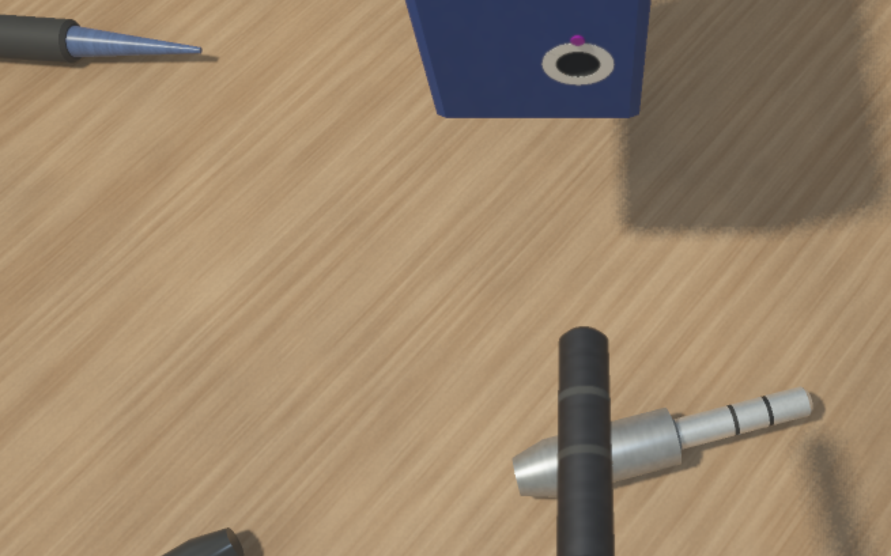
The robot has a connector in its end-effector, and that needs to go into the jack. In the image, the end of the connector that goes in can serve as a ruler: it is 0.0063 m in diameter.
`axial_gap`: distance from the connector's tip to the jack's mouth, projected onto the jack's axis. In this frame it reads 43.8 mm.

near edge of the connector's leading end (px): x=583, y=326
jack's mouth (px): x=578, y=64
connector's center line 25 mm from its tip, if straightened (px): x=583, y=542
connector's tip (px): x=583, y=335
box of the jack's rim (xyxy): [555, 51, 600, 77]
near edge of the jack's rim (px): x=578, y=51
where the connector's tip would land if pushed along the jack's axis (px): x=584, y=50
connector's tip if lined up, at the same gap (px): x=576, y=344
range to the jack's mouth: 14.0 cm
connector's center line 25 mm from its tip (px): x=585, y=528
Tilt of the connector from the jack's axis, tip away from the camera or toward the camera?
away
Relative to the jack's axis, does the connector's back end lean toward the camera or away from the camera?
toward
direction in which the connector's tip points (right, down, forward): [-0.01, -0.78, 0.63]
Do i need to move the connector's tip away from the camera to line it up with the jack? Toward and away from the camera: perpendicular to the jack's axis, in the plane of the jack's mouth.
yes
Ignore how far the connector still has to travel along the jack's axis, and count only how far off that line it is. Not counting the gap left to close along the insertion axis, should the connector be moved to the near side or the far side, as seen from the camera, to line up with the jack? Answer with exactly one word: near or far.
far
